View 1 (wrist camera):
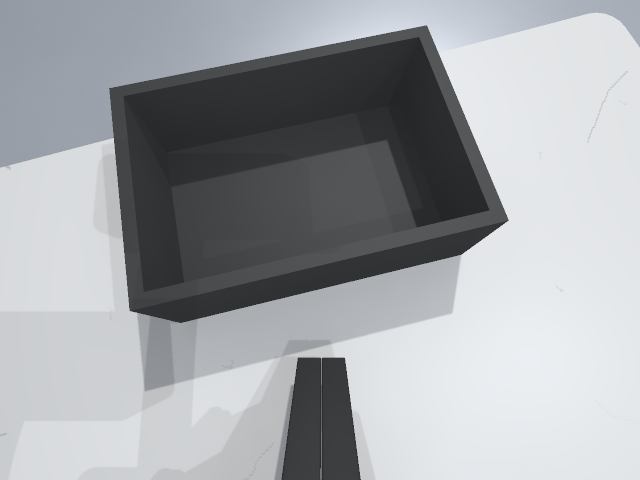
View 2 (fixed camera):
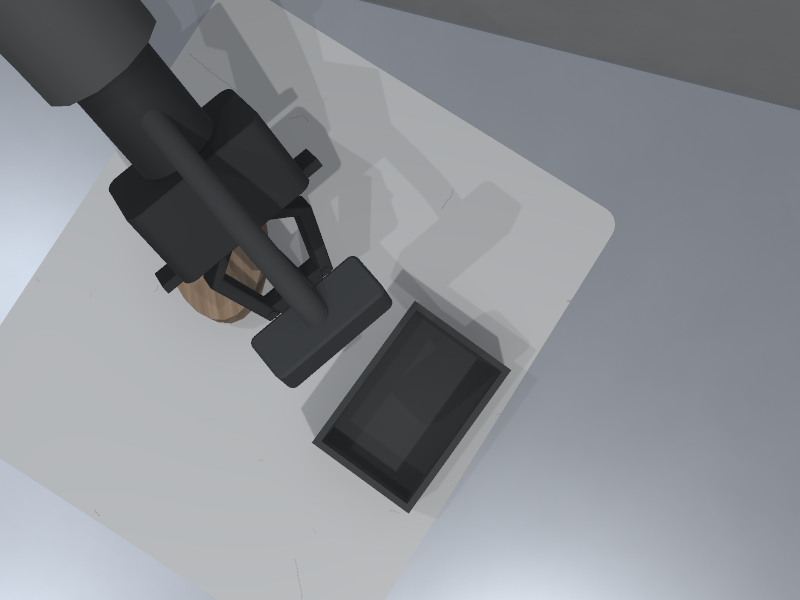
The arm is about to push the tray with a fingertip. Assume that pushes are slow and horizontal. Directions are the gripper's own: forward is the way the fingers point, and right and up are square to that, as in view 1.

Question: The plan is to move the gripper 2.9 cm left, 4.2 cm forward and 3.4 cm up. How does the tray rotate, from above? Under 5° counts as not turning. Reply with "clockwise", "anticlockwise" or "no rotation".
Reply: clockwise

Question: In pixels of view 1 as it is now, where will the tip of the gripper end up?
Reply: (240, 211)

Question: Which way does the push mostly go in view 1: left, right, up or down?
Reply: up

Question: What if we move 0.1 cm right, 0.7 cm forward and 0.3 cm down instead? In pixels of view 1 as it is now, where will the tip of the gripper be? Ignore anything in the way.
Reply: (324, 362)

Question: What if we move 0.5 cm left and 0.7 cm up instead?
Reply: (304, 358)
